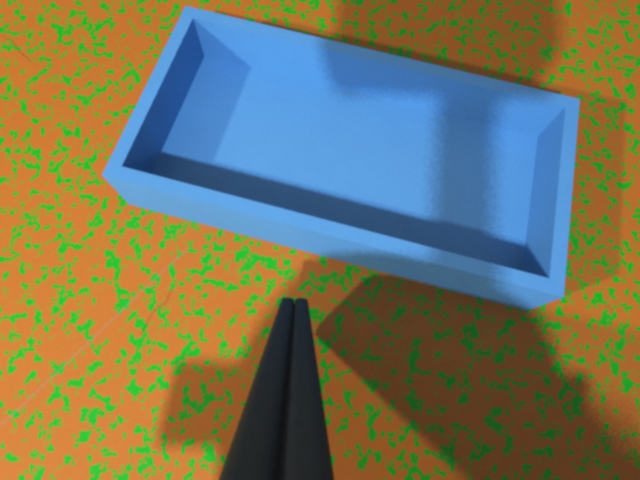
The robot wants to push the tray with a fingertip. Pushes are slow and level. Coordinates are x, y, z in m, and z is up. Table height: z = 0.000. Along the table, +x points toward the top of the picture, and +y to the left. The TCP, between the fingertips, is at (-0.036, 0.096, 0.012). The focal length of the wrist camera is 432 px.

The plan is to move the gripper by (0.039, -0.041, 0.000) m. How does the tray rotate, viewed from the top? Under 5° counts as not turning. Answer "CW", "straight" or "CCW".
CCW

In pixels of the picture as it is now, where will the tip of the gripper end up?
(436, 187)
